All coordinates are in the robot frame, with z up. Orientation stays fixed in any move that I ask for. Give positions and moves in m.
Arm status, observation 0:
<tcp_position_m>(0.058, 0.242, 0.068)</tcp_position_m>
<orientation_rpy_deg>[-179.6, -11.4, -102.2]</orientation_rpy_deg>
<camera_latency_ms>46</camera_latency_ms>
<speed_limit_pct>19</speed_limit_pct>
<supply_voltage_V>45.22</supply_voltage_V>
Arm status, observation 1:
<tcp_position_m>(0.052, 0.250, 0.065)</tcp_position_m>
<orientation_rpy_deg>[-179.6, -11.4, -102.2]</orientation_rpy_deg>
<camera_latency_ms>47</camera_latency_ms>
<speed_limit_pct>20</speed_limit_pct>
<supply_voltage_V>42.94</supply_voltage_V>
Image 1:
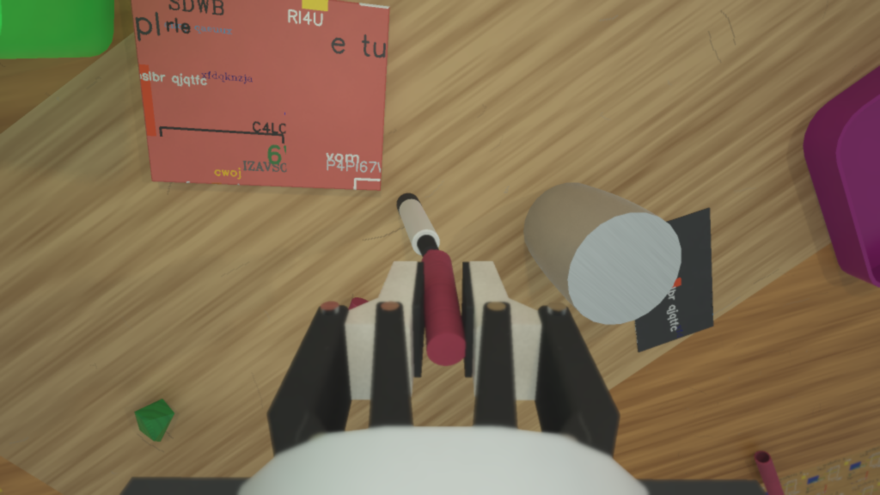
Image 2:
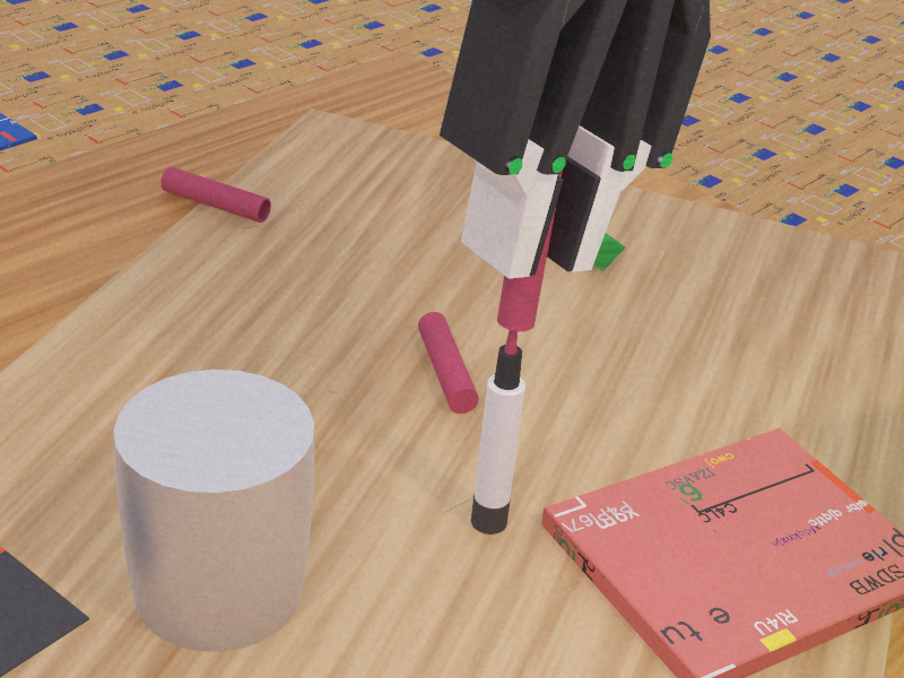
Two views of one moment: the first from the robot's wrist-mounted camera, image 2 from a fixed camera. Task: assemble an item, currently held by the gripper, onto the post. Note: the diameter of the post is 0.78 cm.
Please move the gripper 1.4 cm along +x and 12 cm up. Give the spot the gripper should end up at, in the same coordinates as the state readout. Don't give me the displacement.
(0.066, 0.250, 0.185)
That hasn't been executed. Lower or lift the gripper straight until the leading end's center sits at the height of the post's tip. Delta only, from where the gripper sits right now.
(0.000, 0.000, -0.002)
